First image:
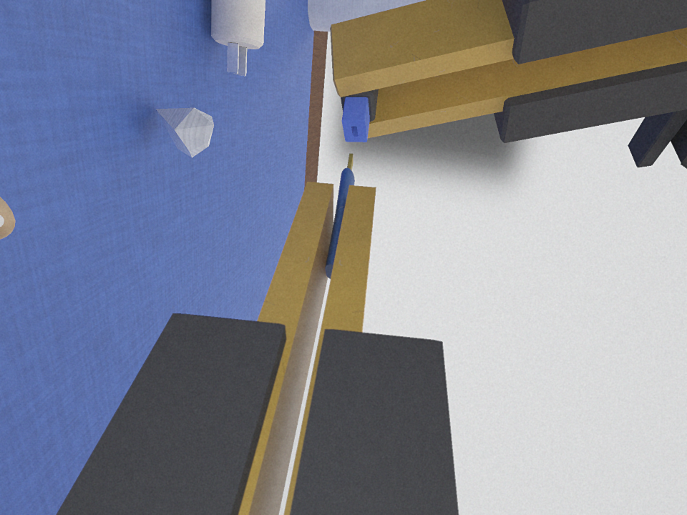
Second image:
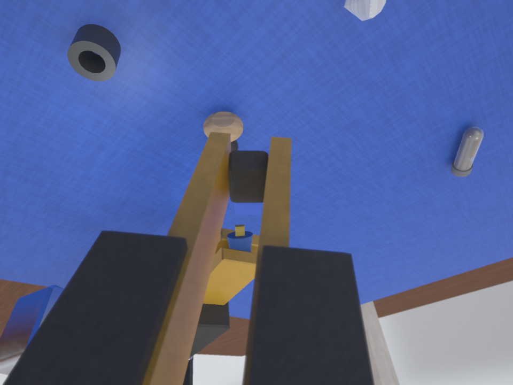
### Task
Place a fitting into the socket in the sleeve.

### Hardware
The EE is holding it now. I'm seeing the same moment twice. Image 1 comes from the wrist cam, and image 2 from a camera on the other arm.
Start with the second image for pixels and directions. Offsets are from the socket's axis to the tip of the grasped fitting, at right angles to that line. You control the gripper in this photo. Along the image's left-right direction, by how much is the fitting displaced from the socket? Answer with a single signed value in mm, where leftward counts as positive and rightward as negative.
+3.0 mm
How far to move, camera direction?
0.6 mm away from the camera.
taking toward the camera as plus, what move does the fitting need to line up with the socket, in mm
-0.6 mm
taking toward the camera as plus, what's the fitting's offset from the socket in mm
+0.6 mm
